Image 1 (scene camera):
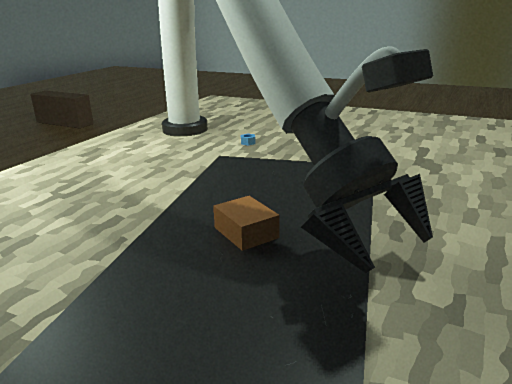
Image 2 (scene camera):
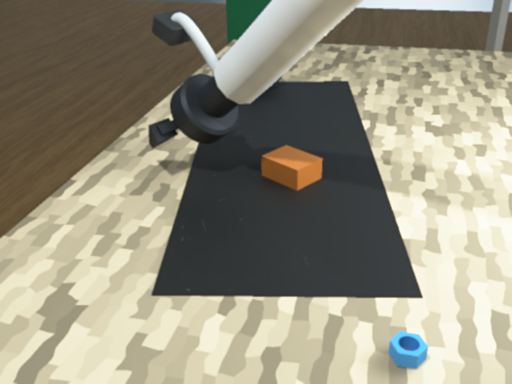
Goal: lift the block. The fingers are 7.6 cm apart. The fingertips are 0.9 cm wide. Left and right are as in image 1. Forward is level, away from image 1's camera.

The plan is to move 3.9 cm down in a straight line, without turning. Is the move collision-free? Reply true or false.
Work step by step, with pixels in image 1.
Path of the gripper's tip: [401, 254] to [396, 290]
Height above the table: 3.1 cm to -0.8 cm
After 2.8 cm, a finger hits the table at [366, 298].
Answer: false
